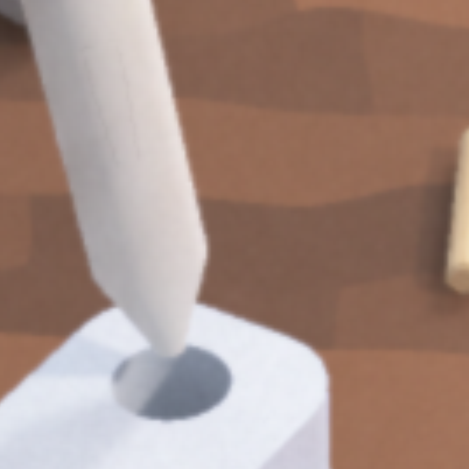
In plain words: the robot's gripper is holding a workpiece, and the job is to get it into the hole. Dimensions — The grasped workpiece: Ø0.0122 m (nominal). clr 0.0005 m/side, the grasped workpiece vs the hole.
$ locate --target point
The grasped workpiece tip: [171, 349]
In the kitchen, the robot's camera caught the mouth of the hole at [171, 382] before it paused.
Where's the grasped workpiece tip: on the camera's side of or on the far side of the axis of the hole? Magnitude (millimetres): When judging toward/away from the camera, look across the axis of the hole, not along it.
1.3 mm to the far side

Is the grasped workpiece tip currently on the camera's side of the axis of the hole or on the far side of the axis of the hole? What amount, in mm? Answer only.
1.3 mm to the far side

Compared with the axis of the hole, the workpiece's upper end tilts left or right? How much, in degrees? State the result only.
8 degrees left

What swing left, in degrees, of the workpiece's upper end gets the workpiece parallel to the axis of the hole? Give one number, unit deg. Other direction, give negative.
-8

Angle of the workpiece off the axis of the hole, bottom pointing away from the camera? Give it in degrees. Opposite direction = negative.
-5

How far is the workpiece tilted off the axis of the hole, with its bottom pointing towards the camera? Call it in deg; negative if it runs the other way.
5
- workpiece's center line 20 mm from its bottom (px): [131, 185]
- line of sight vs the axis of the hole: 52 degrees
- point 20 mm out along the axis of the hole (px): [159, 226]
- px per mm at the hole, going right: 9.3
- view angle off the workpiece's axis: 58 degrees
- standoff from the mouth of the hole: 3.4 mm
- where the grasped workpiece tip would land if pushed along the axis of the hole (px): [172, 374]
